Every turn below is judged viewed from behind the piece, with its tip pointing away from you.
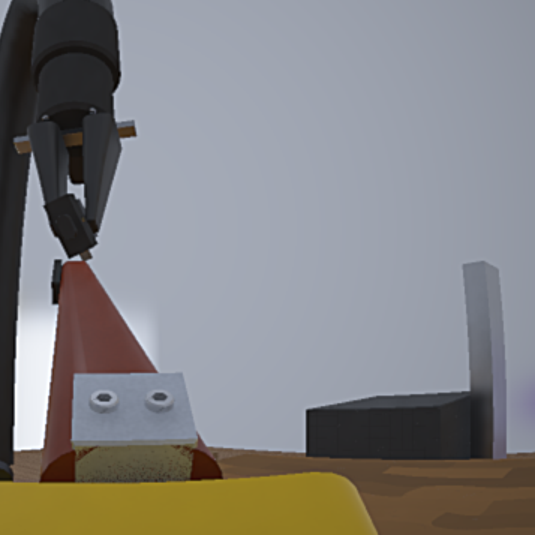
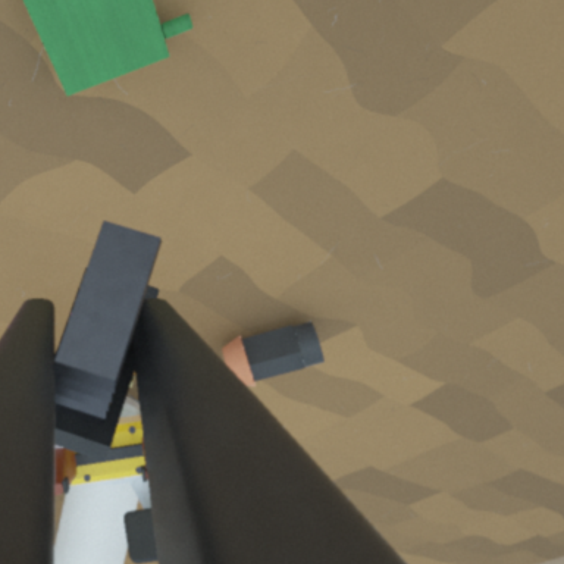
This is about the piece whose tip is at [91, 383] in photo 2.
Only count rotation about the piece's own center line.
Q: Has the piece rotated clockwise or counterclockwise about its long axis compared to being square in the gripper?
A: clockwise
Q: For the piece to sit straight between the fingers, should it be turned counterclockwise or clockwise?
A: counterclockwise
